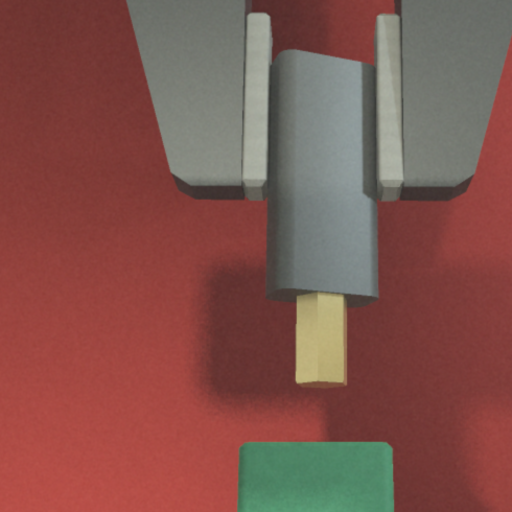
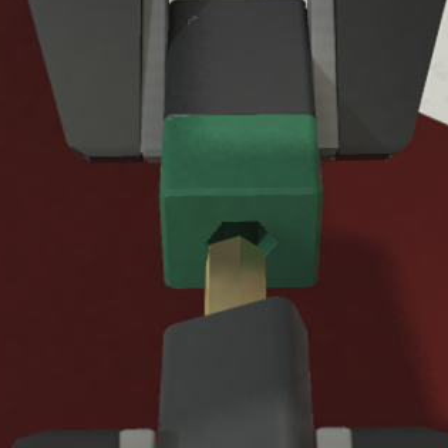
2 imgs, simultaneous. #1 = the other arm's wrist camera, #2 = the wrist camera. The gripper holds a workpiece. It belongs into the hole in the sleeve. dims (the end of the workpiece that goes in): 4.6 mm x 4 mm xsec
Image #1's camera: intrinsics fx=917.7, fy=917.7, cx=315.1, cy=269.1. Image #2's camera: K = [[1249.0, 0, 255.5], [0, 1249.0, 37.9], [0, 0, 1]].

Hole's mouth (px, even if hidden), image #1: (315, 453)
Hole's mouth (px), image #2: (241, 243)

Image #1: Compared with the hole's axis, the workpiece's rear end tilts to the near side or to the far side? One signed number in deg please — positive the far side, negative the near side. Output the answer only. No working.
-6
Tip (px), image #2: (235, 258)

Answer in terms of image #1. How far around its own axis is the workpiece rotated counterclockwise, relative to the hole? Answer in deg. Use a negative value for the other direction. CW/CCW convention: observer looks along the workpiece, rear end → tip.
21

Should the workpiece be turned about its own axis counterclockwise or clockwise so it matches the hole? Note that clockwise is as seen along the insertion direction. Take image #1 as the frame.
Clockwise
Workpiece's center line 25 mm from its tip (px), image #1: (322, 109)
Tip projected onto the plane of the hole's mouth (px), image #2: (234, 206)

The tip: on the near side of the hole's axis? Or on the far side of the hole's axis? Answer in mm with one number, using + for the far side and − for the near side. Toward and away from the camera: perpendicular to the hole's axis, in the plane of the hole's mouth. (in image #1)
-4.1

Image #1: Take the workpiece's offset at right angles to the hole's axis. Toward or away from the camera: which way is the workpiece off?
Toward the camera
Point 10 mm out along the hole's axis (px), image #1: (315, 341)

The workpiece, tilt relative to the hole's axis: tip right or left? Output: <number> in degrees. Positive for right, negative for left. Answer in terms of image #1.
0
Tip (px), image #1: (321, 384)
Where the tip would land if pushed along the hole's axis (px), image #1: (321, 445)
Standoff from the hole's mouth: 5.0 mm
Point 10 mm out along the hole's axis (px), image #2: (242, 349)

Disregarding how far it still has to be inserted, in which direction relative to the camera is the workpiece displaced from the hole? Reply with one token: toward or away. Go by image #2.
toward

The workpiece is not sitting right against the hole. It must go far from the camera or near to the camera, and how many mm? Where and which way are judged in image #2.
Far from the camera, by 4.1 mm.
